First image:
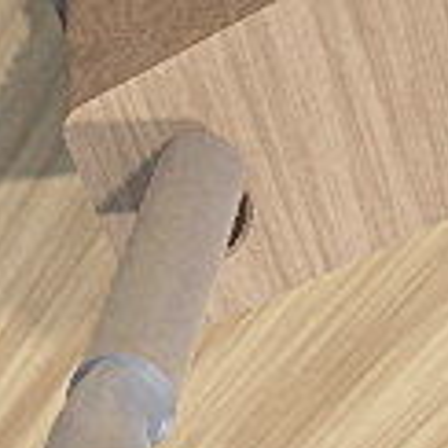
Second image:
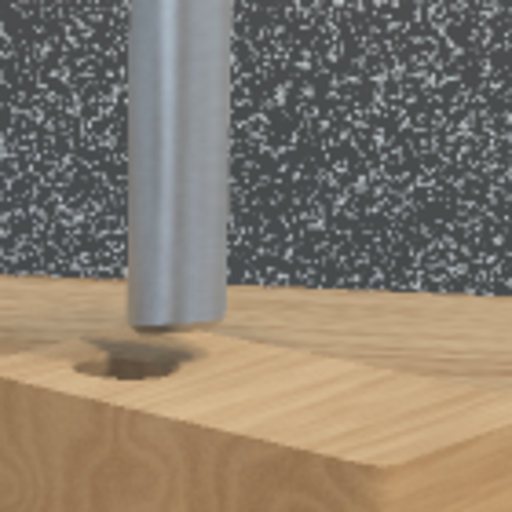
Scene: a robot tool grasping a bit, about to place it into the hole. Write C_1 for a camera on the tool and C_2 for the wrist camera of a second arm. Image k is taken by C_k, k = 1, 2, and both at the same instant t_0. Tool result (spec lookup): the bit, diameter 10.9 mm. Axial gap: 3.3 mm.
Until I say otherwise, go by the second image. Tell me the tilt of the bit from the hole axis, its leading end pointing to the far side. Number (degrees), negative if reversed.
-10.1
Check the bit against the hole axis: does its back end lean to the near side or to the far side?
far side
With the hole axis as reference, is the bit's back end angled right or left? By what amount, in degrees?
left, 5.7 deg
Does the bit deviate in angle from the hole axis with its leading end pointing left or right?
right
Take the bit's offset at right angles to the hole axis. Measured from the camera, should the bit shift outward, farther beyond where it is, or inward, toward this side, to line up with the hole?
Inward
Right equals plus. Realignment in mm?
-5.4 mm
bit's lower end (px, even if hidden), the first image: (201, 175)
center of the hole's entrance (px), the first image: (202, 219)
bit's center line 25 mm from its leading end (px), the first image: (167, 271)
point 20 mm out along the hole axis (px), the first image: (211, 295)
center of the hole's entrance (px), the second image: (123, 365)
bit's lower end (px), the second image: (175, 330)
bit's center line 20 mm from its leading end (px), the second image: (178, 149)
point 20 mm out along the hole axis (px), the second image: (142, 187)
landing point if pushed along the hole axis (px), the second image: (172, 358)
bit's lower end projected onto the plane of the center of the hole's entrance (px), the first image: (199, 164)
